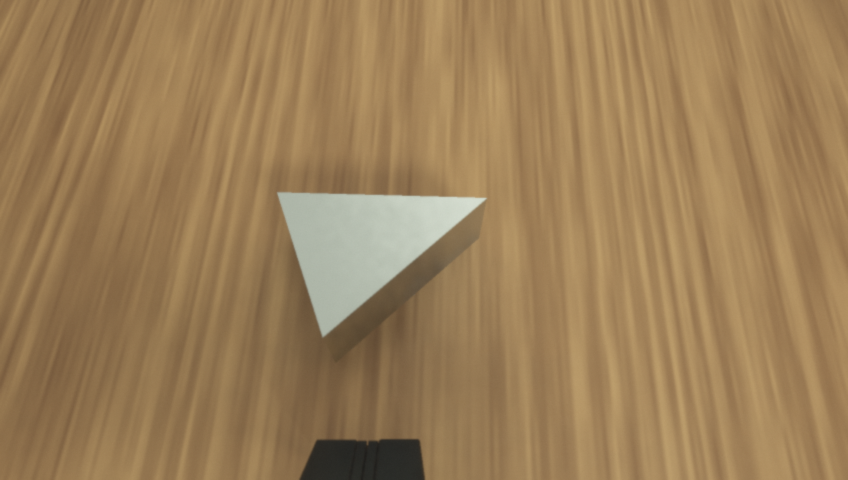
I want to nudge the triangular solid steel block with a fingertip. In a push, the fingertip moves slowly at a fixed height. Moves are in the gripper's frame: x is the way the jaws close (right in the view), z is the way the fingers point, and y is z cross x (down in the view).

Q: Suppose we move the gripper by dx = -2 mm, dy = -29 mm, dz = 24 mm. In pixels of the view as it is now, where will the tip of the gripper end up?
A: (365, 280)

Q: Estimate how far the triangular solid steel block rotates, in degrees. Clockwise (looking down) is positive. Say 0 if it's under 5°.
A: 24
